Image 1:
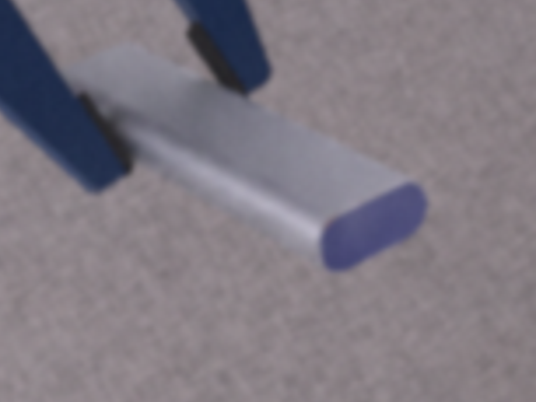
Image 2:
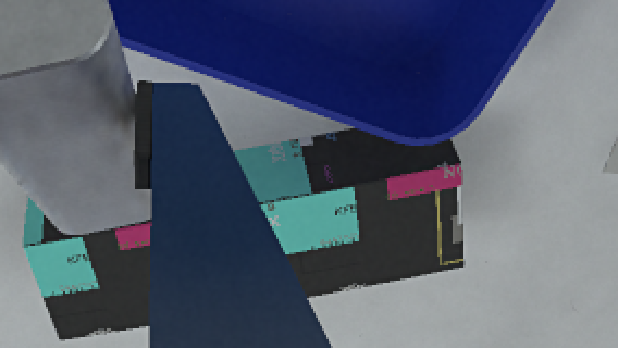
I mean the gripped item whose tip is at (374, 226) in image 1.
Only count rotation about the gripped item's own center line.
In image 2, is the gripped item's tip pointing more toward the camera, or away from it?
Away
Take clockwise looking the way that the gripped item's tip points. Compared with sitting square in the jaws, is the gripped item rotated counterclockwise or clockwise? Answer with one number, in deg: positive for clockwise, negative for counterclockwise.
-11.9
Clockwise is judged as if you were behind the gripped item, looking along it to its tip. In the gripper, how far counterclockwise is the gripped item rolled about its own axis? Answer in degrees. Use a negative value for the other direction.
11.9
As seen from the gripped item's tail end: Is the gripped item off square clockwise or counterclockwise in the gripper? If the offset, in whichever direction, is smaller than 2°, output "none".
Counterclockwise
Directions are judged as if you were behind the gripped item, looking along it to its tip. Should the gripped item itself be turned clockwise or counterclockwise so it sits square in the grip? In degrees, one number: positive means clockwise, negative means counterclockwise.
11.9
